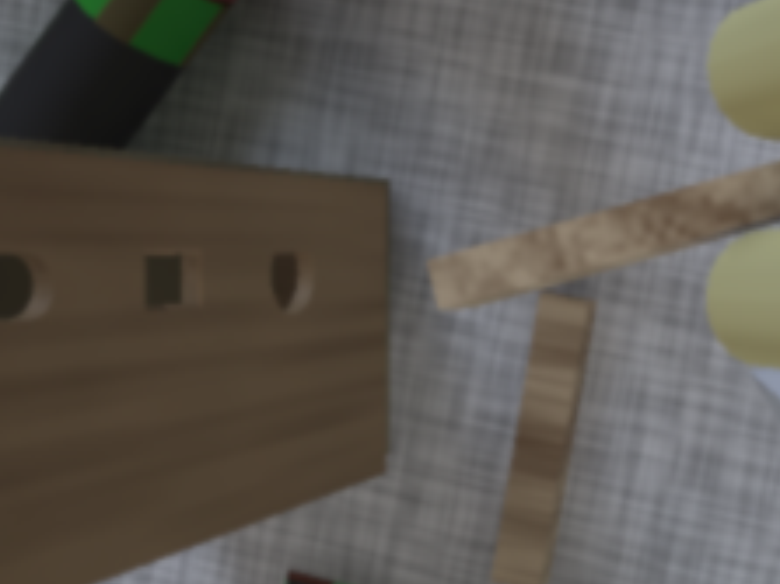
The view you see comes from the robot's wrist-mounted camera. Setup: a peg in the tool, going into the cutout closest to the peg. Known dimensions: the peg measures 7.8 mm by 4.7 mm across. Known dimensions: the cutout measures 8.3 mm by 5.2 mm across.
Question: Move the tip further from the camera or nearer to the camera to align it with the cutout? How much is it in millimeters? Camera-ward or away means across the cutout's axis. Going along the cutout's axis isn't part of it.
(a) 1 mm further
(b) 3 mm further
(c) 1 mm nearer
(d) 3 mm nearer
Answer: b

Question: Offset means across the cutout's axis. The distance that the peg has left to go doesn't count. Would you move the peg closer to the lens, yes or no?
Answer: No

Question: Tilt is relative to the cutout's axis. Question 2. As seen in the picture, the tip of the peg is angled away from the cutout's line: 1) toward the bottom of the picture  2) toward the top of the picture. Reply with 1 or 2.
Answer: 1

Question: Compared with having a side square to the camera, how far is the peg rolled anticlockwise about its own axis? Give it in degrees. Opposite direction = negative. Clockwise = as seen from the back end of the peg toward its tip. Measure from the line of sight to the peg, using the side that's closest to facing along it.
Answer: -6.3

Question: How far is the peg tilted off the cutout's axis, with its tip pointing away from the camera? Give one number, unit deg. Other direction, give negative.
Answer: -0.3

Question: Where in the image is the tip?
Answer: (450, 285)

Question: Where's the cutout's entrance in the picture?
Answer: (174, 280)

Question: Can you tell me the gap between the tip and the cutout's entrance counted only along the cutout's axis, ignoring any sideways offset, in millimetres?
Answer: 31

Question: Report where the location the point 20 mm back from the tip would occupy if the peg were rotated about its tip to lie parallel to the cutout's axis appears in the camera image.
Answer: (655, 286)

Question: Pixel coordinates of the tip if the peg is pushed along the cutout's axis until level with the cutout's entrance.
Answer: (153, 282)

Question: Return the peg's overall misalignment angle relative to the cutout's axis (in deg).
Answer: 15.5

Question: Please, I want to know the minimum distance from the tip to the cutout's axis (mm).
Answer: 3
